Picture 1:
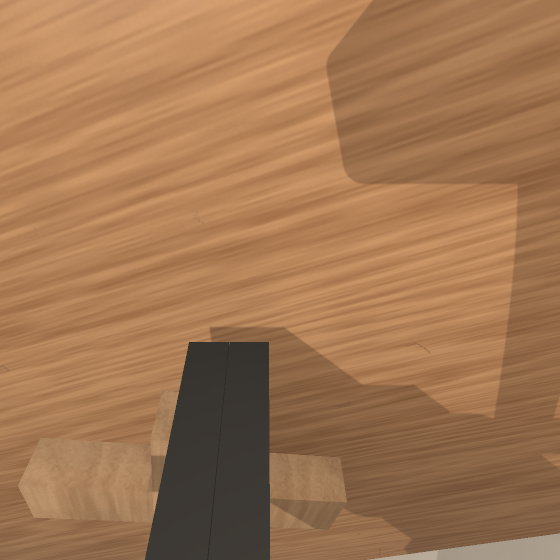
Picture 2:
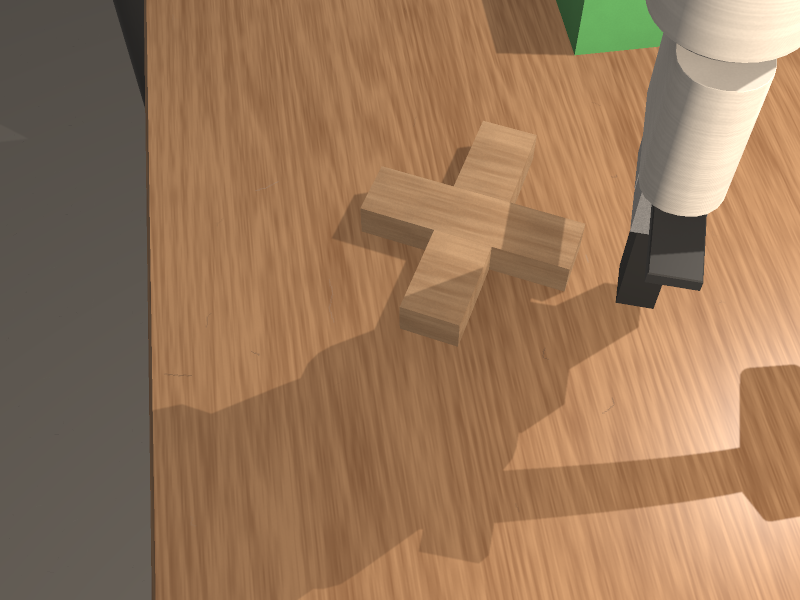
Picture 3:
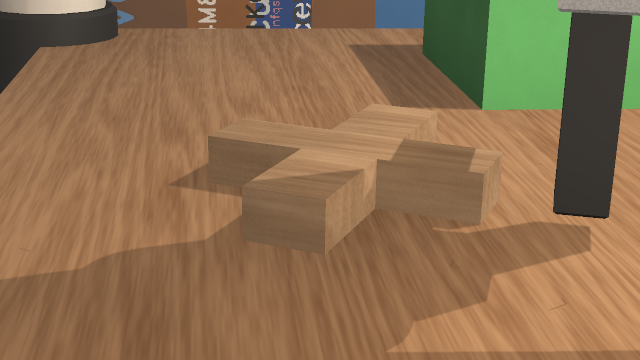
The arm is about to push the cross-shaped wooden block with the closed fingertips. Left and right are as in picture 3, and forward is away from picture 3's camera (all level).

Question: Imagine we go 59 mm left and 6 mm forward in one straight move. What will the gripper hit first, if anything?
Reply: The cross-shaped wooden block
